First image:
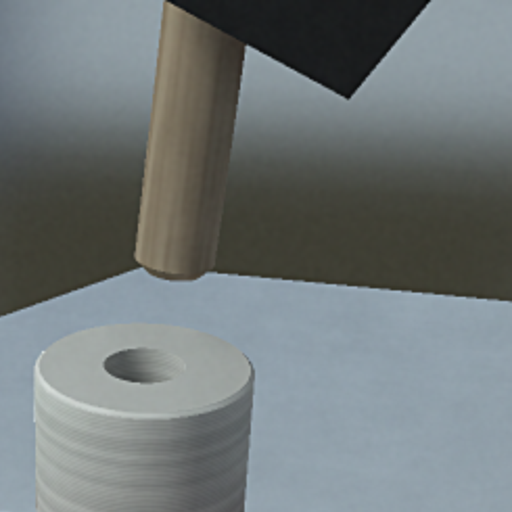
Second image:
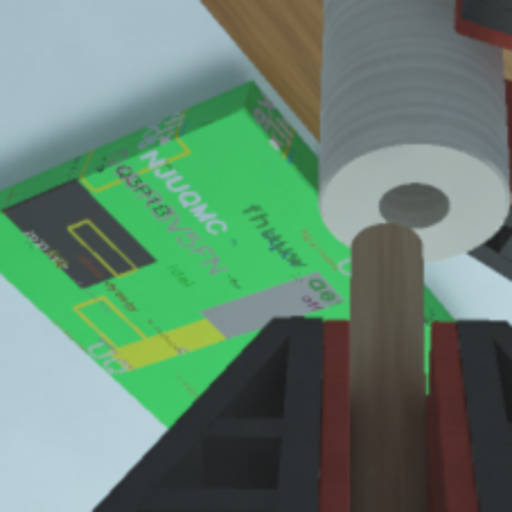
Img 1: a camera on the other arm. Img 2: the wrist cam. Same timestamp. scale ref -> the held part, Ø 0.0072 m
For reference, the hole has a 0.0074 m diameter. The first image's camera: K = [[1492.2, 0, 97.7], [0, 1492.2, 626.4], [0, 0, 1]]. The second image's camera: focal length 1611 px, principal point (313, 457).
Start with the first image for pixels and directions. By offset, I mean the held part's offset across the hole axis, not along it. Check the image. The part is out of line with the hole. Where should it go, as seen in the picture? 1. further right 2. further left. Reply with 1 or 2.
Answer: 2

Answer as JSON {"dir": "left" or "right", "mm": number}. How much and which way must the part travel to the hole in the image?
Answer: {"dir": "left", "mm": 2.2}

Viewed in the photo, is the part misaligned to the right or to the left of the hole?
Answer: Right

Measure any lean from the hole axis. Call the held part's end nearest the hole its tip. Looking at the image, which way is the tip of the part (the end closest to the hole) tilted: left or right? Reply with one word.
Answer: left

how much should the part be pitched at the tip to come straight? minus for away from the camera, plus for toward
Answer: -2.0°

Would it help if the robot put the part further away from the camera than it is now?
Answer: No
